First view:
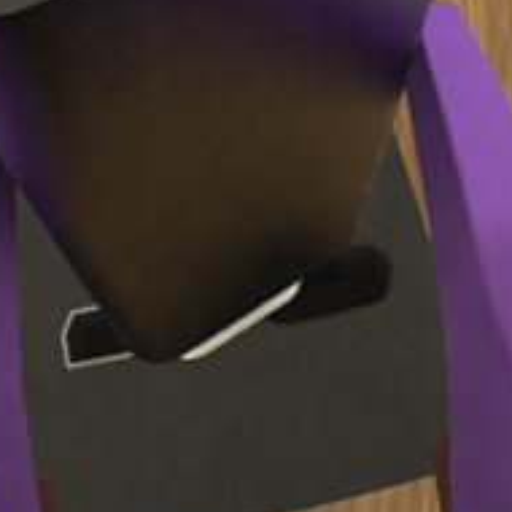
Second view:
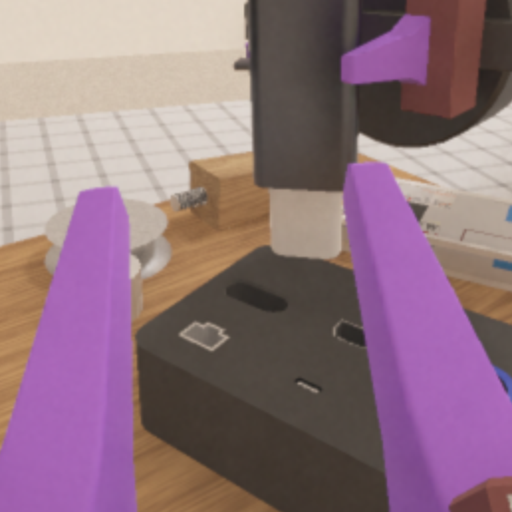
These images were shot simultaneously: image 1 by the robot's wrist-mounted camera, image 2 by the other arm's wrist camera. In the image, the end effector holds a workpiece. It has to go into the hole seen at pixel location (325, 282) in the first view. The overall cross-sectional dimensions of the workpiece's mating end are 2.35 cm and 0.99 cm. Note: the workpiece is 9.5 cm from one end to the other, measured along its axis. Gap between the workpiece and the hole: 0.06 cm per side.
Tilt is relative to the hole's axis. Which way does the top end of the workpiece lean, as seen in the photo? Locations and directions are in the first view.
Right
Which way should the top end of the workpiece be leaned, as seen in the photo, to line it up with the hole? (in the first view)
Left
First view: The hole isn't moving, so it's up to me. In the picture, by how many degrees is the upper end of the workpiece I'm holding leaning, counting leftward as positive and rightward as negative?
-3.1°
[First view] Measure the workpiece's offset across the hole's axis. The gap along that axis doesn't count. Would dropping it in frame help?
No
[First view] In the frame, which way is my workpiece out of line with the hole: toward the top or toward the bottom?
bottom
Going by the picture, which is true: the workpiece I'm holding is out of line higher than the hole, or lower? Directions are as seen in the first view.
lower
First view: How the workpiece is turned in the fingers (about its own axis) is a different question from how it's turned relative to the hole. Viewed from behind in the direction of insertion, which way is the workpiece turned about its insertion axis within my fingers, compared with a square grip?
Anticlockwise
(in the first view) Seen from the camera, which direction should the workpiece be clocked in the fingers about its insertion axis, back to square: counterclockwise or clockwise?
clockwise
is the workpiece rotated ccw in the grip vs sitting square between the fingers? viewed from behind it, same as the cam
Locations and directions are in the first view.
yes
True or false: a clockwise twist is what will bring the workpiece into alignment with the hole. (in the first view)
True
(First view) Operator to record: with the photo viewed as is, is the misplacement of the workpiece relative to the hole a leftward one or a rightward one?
Leftward
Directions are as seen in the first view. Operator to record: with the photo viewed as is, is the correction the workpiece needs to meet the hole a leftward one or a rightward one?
Rightward
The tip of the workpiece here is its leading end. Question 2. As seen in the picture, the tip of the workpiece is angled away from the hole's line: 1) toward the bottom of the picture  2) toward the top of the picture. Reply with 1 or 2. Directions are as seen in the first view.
1
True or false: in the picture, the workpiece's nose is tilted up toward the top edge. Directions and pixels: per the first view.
False
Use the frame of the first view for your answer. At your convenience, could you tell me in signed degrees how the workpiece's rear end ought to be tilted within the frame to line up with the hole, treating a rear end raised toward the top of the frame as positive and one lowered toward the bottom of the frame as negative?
-1.8°
